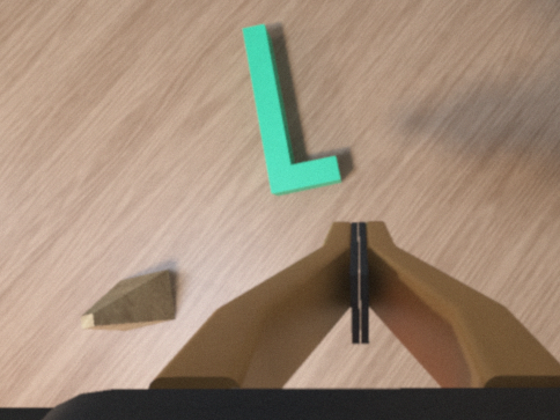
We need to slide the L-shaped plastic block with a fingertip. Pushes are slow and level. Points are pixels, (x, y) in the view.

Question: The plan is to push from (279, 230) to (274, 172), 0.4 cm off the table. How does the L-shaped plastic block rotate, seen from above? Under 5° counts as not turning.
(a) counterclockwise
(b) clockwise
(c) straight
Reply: c
